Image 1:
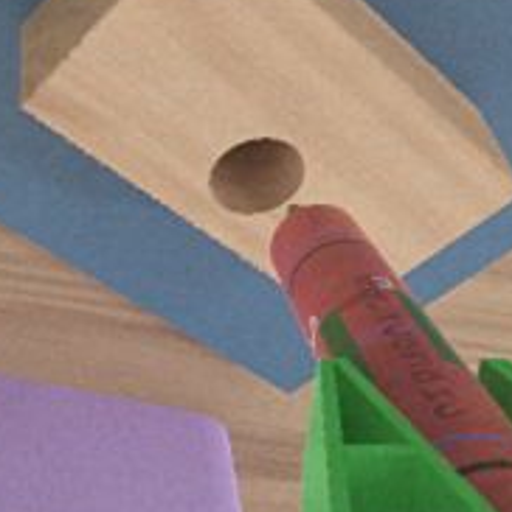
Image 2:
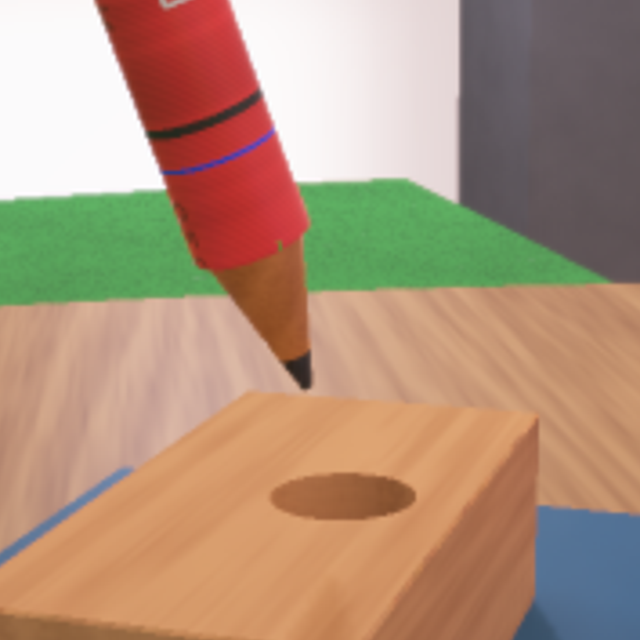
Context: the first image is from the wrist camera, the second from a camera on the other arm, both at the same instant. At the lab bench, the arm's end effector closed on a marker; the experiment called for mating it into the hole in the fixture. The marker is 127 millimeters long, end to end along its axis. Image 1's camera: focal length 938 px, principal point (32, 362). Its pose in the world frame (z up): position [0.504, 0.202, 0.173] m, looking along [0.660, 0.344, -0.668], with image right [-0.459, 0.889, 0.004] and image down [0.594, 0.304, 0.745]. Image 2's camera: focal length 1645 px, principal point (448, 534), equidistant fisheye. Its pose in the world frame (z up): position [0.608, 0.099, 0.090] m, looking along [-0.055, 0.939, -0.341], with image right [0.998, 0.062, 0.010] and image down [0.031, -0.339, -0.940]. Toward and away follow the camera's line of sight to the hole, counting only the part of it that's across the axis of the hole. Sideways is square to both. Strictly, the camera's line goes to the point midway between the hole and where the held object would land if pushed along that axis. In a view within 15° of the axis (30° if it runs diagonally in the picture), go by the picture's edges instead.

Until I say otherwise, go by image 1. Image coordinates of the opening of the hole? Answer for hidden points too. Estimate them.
(256, 177)
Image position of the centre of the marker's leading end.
(291, 208)
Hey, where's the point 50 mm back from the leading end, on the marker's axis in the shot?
(362, 324)
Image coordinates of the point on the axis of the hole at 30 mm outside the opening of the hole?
(285, 283)
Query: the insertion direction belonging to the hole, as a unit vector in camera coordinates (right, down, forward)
[0.00, -0.74, 0.67]
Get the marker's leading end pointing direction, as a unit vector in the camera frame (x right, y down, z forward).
[0.06, -0.46, 0.89]
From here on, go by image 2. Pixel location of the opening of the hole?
(342, 495)
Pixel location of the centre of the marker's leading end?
(307, 387)
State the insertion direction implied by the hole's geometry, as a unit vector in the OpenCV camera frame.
[-0.01, 0.94, 0.34]
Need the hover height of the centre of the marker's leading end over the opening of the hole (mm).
13.4 mm
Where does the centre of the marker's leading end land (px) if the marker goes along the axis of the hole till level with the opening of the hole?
(308, 490)
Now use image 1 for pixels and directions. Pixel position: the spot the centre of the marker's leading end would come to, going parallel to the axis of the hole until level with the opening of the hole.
(278, 163)
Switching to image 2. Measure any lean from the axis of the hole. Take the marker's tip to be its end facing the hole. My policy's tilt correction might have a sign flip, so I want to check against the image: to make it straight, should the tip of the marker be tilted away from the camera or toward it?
The tip should be tilted toward the camera.
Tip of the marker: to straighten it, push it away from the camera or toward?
Toward
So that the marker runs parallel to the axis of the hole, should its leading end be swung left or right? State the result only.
left
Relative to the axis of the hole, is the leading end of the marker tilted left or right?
right
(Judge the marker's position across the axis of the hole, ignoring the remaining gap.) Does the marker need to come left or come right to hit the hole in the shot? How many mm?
Right, 4.3 mm
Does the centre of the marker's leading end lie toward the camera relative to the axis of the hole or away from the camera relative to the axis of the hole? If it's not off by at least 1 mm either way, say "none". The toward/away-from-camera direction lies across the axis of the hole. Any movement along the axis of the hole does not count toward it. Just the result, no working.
away
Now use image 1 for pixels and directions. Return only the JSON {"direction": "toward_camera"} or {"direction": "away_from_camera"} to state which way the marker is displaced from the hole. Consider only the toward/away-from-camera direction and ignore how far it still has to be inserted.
{"direction": "toward_camera"}
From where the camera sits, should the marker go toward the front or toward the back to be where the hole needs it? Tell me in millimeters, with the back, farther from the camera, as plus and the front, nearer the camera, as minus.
+1.6 mm
